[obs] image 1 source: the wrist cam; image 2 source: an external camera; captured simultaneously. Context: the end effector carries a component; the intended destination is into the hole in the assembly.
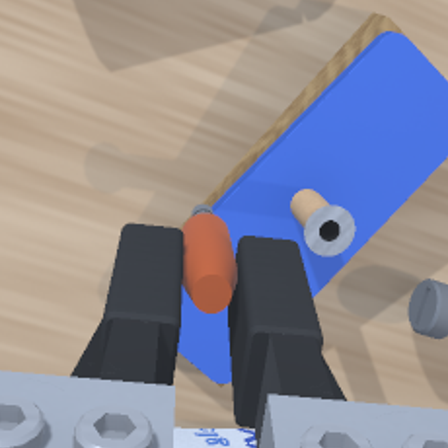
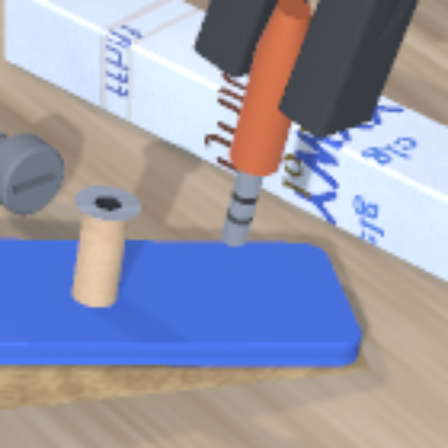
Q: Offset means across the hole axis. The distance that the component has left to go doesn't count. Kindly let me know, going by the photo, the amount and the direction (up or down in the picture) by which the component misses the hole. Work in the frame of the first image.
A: Up, 7.2 mm
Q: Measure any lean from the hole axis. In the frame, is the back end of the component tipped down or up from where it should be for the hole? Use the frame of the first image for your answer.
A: up
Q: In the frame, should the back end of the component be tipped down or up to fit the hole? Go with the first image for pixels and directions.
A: down
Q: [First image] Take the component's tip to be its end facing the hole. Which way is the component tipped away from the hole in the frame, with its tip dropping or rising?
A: dropping
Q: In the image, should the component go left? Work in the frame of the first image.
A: No
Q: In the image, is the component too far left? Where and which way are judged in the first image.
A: Yes
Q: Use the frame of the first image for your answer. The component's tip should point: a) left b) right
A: a
